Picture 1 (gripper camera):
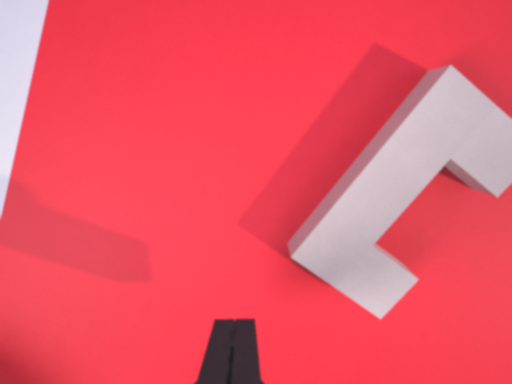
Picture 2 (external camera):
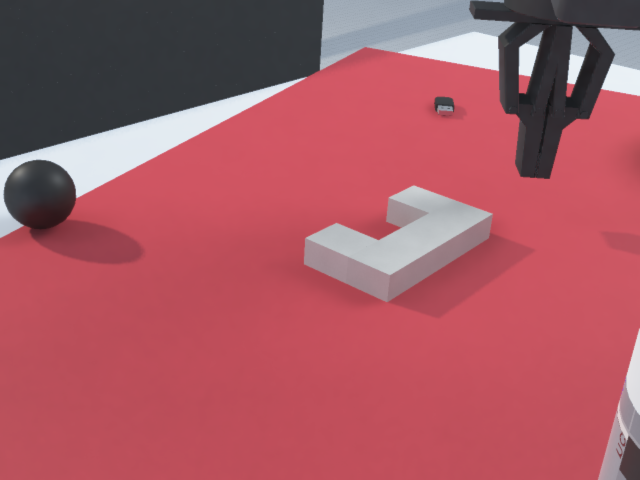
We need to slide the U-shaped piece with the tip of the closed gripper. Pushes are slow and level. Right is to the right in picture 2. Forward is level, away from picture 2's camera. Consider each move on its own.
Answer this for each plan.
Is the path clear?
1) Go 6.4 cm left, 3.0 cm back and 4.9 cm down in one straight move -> No
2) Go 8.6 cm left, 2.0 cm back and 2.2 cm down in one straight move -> No
